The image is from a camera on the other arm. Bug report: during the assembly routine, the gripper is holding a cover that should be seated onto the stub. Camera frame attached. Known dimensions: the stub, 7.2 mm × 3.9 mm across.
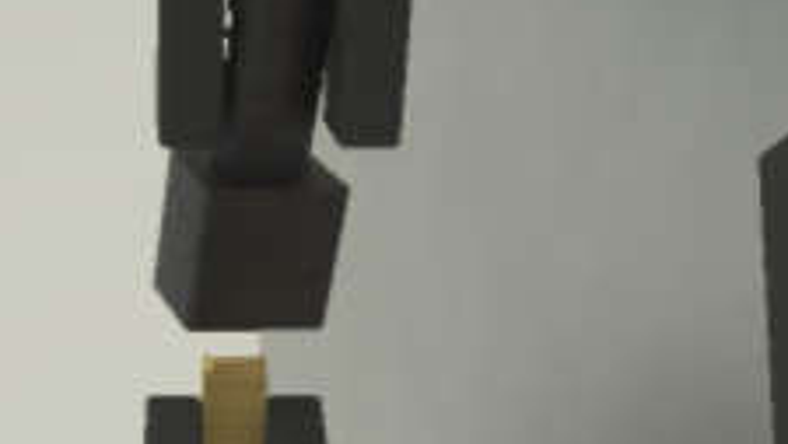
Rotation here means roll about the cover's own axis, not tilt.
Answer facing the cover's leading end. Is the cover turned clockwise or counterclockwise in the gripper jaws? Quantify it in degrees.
Clockwise, 16°
